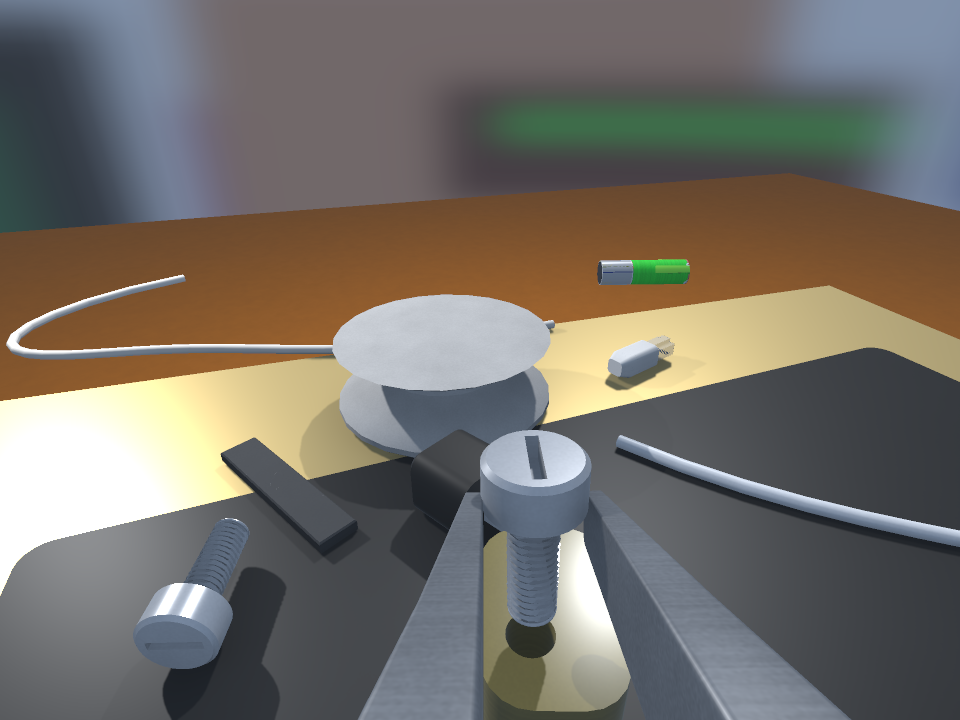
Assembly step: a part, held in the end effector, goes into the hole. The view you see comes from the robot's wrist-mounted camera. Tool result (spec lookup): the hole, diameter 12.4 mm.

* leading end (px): (531, 607)
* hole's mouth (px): (530, 634)
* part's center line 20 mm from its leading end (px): (533, 541)
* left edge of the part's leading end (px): (507, 605)
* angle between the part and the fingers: 73°
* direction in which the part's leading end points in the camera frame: [0.02, 0.91, 0.41]
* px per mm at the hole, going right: 4.1
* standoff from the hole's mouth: 9.8 mm
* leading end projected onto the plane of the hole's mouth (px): (530, 634)
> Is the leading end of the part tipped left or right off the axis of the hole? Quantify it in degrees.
1° right
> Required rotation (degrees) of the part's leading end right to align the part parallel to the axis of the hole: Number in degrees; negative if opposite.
-1
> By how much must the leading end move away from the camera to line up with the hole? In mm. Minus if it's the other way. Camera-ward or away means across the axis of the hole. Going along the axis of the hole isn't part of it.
0.0
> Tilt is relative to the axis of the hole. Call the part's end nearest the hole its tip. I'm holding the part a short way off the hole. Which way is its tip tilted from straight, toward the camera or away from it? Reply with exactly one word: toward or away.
toward
